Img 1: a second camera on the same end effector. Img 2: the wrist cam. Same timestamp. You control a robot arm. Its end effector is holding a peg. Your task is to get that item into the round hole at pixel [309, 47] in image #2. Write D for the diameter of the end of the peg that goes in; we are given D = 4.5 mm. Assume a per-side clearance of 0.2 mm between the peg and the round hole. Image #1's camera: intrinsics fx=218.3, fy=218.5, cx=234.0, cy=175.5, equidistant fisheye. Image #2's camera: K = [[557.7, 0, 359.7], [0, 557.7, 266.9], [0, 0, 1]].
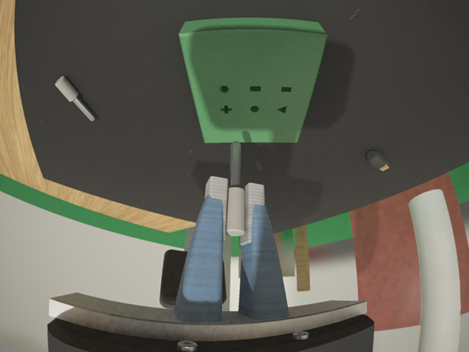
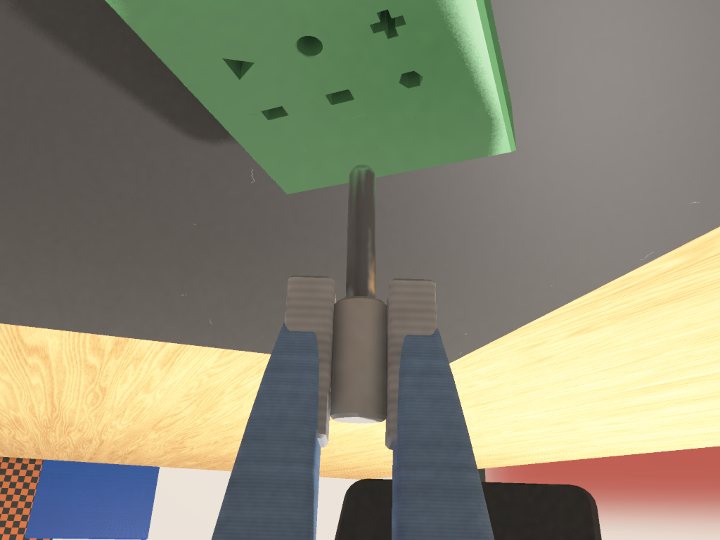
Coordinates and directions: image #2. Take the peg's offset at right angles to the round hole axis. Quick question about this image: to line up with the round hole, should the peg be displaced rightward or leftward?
It should be displaced leftward.
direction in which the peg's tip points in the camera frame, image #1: [0.02, -0.87, 0.50]
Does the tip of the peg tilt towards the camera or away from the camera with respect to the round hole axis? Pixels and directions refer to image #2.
towards
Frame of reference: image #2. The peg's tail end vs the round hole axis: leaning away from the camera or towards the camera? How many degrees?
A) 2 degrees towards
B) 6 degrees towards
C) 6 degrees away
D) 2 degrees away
D
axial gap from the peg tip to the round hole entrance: 25.7 mm
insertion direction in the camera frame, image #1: [0.02, -0.88, 0.47]
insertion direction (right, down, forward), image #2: [0.03, -0.91, 0.41]
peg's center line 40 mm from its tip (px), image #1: x=233, y=229
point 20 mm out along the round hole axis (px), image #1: x=256, y=138
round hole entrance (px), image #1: x=254, y=109
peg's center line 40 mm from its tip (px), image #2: x=358, y=409
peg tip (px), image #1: x=236, y=142
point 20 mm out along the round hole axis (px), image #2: x=301, y=134
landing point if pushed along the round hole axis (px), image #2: x=366, y=51
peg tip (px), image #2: x=362, y=166
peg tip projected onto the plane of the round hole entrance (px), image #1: x=236, y=103
